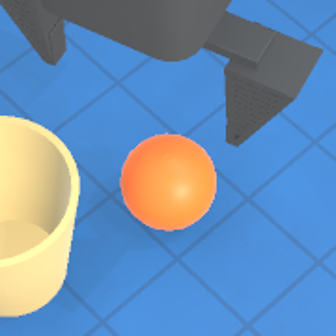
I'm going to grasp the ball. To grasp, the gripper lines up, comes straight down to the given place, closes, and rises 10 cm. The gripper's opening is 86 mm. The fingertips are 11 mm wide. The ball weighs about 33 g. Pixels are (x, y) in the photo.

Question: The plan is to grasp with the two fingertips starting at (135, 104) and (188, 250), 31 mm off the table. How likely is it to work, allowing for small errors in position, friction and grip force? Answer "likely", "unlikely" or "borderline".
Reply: borderline
